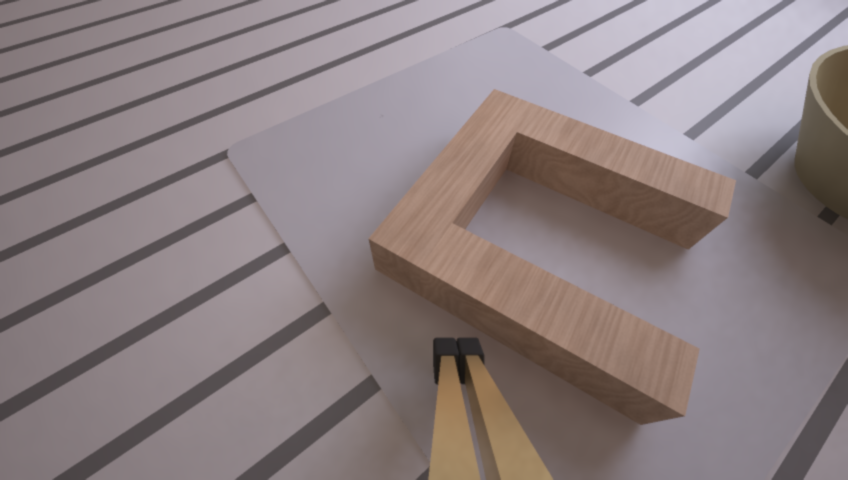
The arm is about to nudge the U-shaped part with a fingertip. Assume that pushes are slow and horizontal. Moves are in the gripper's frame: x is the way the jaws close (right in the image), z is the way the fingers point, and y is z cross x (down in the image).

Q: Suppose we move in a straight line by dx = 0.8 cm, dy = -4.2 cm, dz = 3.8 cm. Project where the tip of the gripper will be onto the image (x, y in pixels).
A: (464, 242)

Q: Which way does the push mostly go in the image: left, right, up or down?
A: up

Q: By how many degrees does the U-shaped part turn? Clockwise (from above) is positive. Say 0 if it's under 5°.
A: 11
